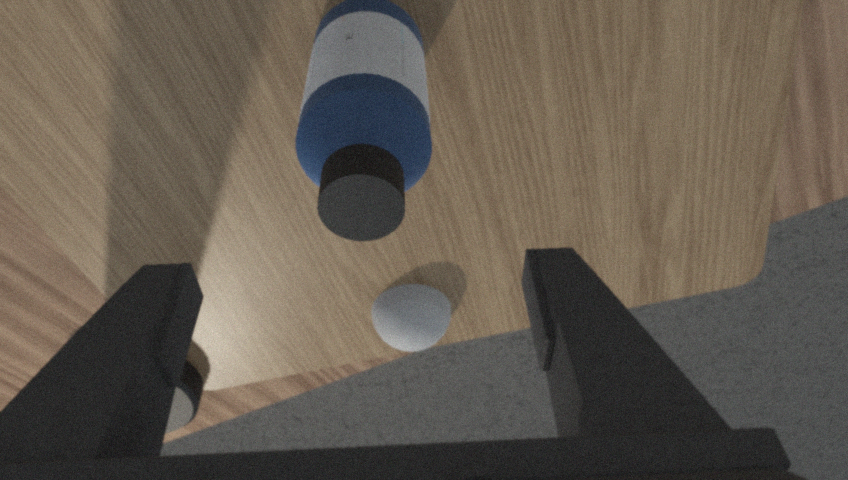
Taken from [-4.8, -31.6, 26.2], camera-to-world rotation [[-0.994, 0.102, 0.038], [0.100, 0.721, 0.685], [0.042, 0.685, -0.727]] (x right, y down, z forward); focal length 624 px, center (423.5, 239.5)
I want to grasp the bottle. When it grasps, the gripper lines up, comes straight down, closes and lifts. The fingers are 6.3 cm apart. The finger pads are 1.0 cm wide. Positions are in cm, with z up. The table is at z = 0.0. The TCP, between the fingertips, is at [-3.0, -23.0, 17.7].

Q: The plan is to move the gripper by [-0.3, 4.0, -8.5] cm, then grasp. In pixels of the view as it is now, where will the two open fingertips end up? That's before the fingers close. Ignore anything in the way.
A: [303, 172] and [490, 165]

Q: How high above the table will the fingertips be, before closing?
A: 9.2 cm

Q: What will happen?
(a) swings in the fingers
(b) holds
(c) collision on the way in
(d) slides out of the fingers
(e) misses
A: b

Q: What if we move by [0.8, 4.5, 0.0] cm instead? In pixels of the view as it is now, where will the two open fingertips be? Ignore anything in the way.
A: [229, 408] and [487, 396]

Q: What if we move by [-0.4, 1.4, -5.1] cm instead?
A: [272, 174] and [507, 165]

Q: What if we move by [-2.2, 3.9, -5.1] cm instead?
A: [354, 235] and [568, 226]
